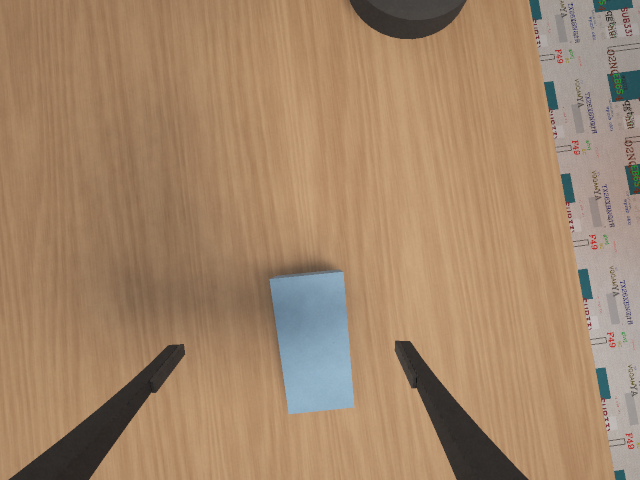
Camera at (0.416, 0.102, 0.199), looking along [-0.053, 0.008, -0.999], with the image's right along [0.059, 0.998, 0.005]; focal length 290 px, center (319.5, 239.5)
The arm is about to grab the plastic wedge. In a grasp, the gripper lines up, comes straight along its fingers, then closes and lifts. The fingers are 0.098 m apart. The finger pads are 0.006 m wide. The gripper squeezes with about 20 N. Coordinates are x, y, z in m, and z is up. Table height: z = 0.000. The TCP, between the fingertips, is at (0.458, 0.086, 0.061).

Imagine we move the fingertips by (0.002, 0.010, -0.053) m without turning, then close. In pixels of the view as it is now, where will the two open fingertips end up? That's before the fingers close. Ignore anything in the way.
(238, 324) and (389, 322)

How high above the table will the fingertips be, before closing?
0.008 m

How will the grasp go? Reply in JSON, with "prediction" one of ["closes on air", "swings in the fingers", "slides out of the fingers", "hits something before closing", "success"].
{"prediction": "success"}

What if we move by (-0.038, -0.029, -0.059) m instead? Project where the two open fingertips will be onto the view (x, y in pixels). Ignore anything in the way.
(179, 266) and (324, 263)

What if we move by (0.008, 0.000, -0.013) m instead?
(197, 356) and (389, 352)

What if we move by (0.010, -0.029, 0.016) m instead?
(97, 390) and (336, 386)

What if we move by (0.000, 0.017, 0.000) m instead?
(222, 346) and (431, 343)

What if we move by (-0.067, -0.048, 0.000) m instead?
(80, 211) and (285, 208)
